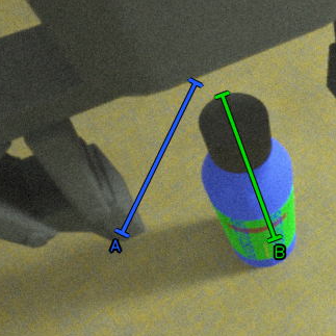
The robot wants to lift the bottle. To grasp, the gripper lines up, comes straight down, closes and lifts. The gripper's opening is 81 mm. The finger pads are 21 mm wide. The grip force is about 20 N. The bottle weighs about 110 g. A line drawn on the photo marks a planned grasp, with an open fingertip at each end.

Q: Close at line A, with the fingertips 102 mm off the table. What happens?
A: The fingers miss it, and close on air.
